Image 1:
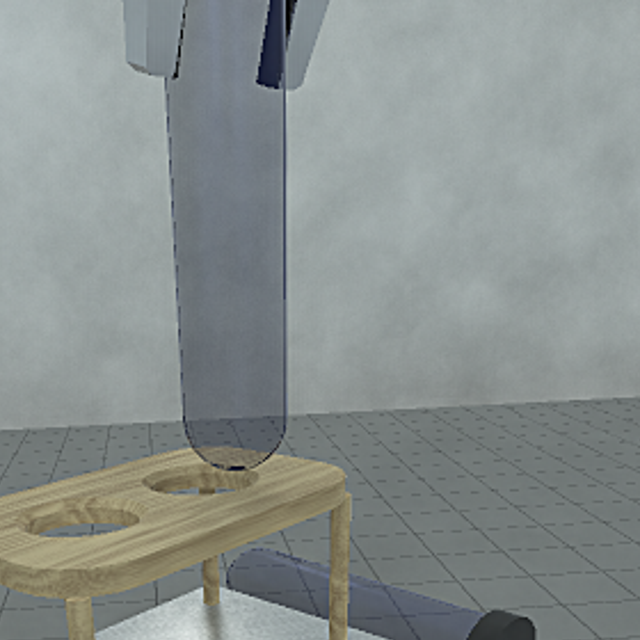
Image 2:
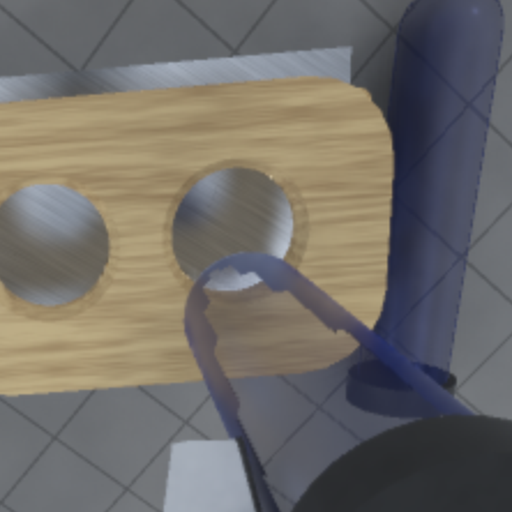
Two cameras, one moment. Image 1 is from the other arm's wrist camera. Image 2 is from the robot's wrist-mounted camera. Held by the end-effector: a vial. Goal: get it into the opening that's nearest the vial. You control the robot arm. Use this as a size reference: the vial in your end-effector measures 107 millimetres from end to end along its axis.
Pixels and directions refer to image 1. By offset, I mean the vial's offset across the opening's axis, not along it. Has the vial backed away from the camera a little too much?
No
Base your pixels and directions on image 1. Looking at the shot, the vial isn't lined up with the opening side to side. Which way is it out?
Right
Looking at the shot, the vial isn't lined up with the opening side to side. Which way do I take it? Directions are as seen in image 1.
Left
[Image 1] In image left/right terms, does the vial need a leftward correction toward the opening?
Yes
